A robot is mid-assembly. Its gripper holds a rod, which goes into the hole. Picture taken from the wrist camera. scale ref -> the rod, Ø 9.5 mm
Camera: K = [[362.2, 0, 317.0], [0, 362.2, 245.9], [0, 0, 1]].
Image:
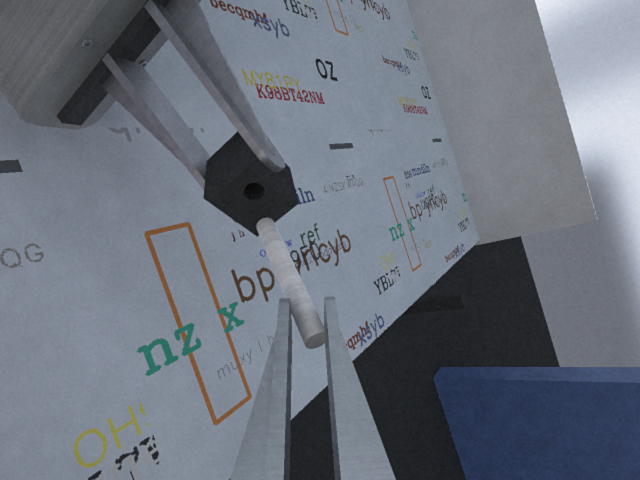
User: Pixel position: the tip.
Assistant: (265, 225)
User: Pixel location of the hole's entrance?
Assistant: (254, 191)
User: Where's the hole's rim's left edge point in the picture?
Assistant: (243, 192)
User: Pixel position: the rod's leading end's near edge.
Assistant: (264, 217)
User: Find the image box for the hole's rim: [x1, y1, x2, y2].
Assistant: [243, 182, 264, 200]
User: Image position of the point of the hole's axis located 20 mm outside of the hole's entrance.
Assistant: (256, 217)
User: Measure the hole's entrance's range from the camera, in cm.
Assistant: 17.7 cm
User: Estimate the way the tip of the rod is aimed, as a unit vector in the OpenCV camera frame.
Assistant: [-0.36, -0.63, 0.69]
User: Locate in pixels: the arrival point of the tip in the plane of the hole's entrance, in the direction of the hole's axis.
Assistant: (265, 224)
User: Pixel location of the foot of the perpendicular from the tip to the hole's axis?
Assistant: (254, 192)
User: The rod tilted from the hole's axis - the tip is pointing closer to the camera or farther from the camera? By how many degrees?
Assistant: 0°
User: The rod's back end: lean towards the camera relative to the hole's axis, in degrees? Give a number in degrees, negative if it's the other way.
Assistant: 0
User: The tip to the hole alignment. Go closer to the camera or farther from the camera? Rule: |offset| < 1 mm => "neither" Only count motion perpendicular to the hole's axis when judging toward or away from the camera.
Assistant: Closer
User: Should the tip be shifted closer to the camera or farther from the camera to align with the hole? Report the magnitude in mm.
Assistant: Closer, 20.1 mm
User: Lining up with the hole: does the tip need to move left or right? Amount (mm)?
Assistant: Left, 3.6 mm
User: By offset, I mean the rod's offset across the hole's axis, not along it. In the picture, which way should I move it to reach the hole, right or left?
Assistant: left
